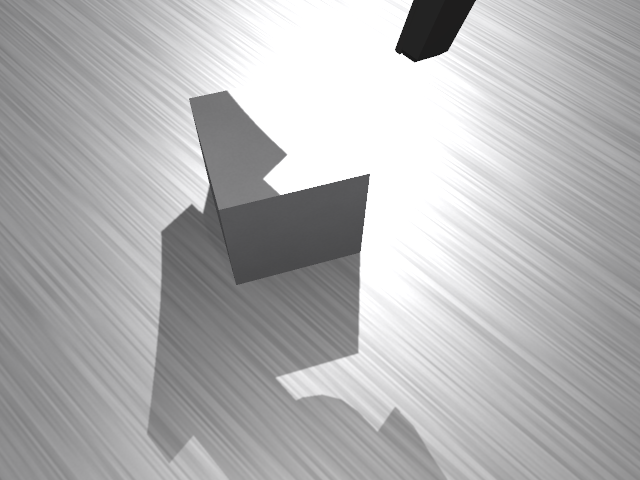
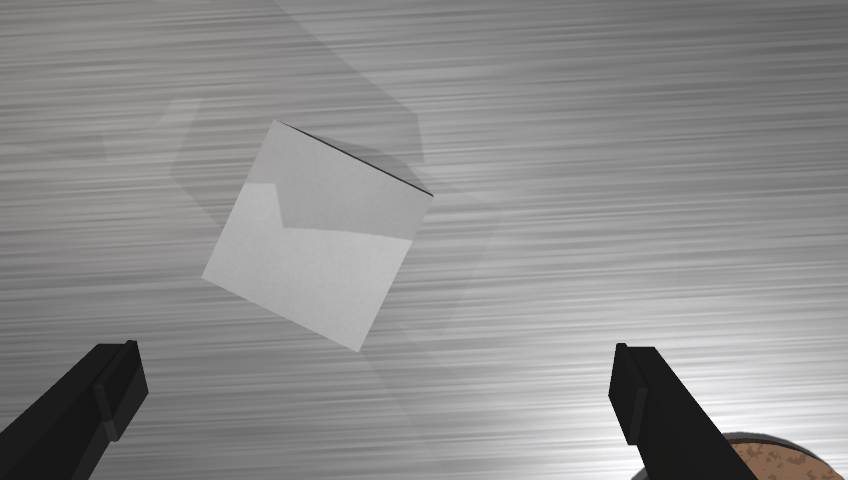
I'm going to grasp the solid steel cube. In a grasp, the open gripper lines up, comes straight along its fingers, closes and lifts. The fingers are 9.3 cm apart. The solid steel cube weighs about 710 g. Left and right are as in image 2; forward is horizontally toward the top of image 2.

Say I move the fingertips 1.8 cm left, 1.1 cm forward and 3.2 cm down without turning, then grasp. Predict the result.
The fingers miss it, and close on air.
